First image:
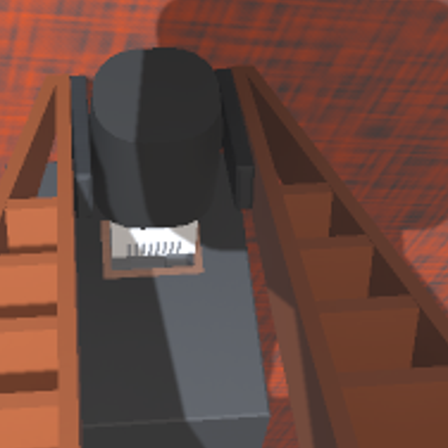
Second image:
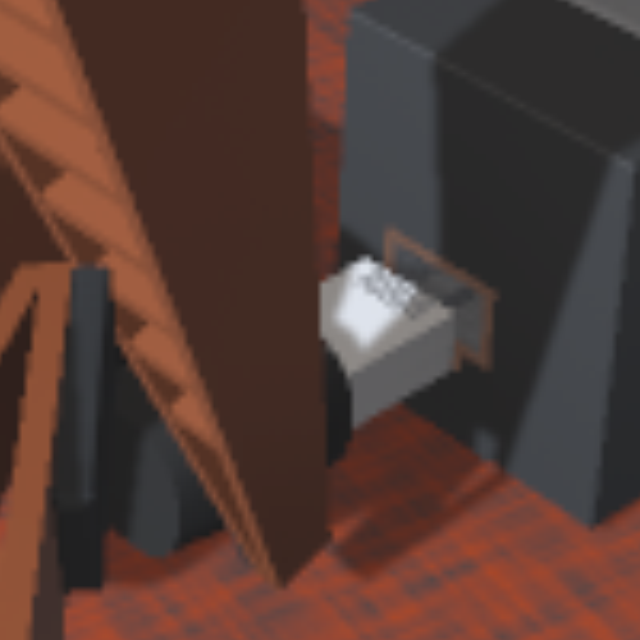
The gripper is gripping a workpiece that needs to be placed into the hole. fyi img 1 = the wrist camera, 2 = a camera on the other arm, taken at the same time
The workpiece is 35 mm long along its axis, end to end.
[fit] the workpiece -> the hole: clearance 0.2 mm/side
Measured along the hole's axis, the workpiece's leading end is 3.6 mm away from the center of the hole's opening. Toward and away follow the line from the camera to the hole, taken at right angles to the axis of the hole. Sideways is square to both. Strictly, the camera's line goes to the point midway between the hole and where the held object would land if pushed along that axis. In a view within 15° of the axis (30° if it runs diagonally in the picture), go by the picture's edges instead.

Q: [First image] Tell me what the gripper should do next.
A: It's lined up and straight, so slide it straight in.
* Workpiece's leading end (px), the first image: (151, 234)
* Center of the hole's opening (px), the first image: (151, 246)
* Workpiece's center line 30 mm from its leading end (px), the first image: (155, 118)
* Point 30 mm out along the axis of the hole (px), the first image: (155, 134)
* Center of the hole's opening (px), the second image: (437, 297)
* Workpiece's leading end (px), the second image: (410, 312)
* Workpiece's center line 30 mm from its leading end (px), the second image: (168, 450)
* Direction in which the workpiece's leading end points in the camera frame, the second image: [0.69, -0.35, 0.63]
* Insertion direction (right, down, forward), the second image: [0.69, -0.35, 0.63]
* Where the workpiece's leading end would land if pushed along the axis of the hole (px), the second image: (437, 297)
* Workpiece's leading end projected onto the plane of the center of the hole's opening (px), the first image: (151, 246)
